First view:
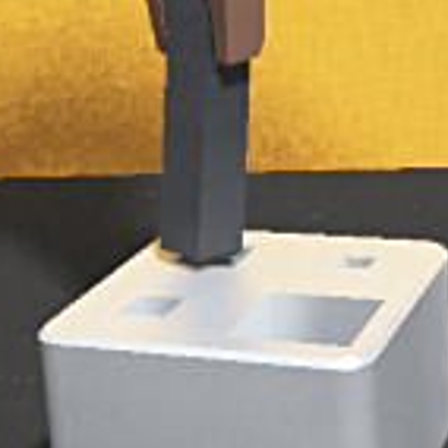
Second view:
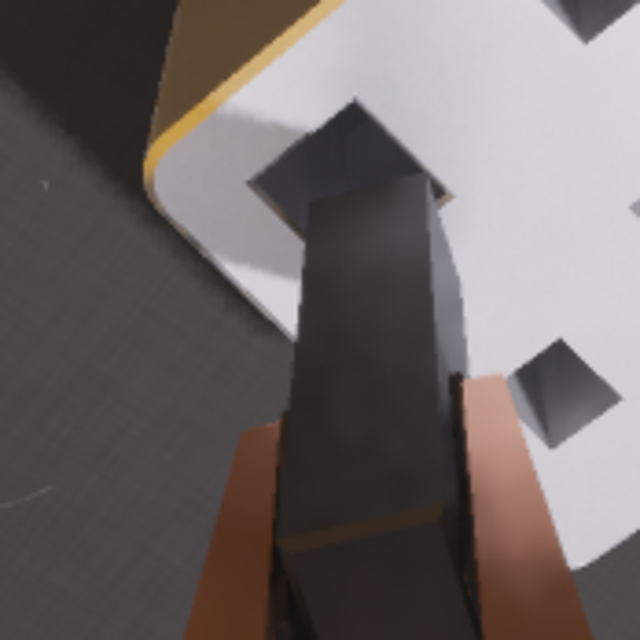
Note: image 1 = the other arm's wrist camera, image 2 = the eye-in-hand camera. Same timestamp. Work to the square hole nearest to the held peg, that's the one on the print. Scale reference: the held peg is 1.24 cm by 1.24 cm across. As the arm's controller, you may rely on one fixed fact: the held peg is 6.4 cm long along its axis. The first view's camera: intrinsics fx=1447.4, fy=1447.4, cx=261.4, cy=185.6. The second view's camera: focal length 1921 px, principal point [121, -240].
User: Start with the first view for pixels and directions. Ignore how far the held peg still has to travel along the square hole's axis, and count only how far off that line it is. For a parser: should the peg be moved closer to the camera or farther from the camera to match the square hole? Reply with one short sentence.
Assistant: It should be moved farther from the camera.

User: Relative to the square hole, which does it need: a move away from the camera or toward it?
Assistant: away

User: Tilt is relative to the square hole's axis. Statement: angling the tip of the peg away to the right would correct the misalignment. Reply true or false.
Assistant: true

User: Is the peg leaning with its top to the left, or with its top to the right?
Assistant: Top to the right

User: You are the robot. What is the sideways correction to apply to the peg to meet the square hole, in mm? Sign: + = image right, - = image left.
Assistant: +2.6 mm

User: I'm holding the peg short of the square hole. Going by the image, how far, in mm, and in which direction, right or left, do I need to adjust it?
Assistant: 2.6 mm, right

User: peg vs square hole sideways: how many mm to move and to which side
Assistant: 2.6 mm, right

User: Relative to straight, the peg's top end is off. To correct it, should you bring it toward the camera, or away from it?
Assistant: toward

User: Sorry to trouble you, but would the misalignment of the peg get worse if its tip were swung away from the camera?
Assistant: No
